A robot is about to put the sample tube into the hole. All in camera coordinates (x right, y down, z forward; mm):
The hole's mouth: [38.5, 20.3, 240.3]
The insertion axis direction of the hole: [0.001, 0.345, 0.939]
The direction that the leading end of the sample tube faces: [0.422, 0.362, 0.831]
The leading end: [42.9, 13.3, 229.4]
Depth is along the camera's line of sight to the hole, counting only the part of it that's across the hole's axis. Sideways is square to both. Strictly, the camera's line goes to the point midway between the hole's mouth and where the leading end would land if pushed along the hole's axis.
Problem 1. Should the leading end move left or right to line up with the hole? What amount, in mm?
2.2 mm left
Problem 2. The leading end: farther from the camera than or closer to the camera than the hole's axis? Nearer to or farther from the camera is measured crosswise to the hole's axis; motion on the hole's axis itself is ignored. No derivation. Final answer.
farther
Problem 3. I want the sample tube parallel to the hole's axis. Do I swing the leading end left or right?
left
